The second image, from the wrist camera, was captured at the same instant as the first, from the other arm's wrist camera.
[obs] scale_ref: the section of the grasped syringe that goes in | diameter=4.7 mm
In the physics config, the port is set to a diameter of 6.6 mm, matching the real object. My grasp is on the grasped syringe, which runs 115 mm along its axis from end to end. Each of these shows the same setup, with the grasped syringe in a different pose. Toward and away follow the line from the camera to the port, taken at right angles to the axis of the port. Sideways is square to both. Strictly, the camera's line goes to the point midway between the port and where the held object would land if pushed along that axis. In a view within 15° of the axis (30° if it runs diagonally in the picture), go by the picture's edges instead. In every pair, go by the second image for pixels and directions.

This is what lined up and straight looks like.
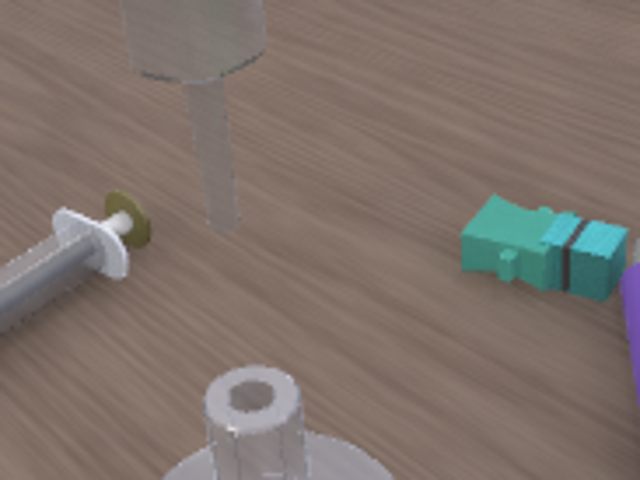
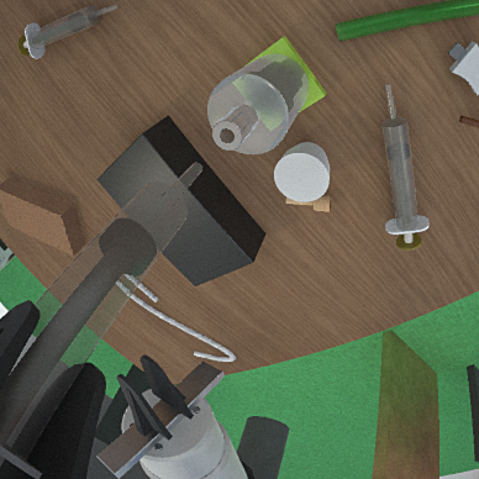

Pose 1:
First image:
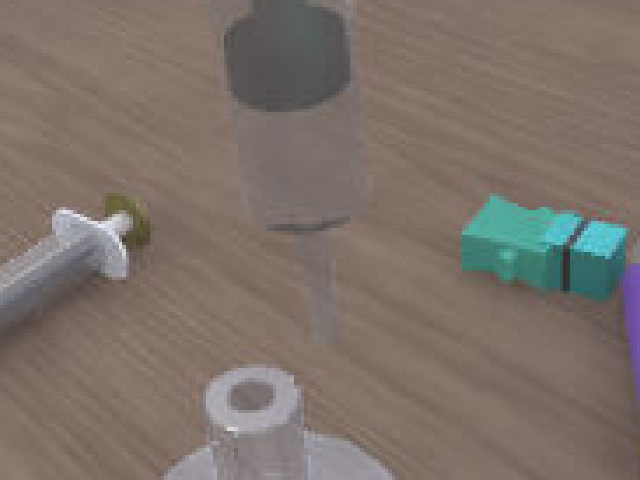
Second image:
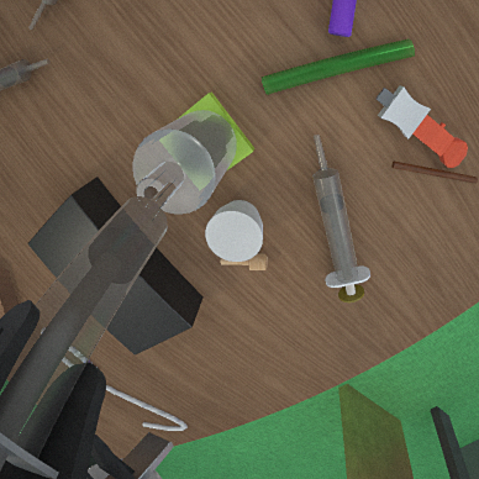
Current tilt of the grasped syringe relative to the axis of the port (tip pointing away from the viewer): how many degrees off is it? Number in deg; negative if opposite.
-3

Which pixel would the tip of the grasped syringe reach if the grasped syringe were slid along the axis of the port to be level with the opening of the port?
(175, 181)

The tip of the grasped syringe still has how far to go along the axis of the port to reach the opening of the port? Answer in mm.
5.2 mm

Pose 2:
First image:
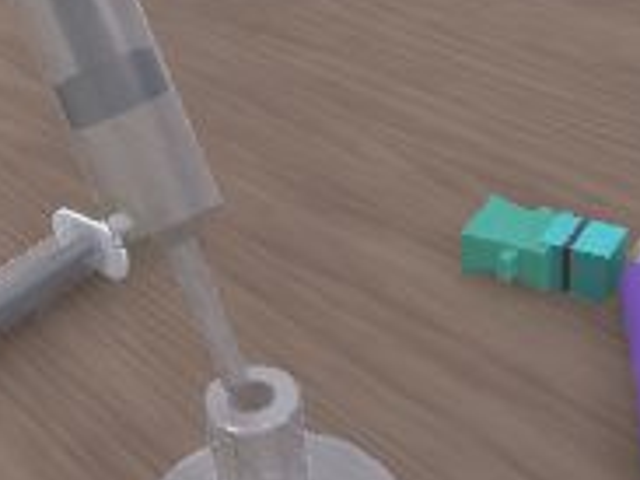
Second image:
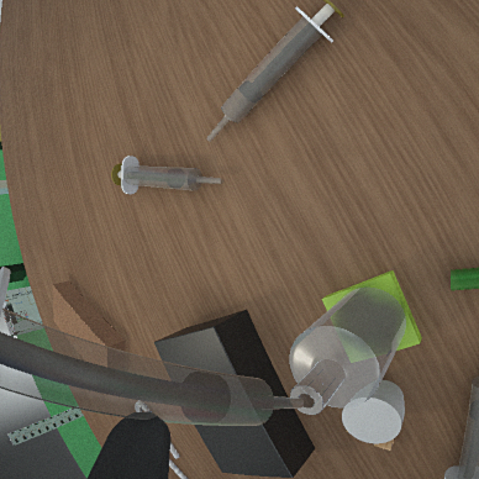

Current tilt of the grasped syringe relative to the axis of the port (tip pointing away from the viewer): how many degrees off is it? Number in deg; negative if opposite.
20

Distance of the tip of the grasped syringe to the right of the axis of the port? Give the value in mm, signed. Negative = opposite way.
-1.2

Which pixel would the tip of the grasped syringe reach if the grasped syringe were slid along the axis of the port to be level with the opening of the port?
(302, 400)

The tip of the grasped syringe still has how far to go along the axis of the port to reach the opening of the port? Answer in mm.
2.1 mm
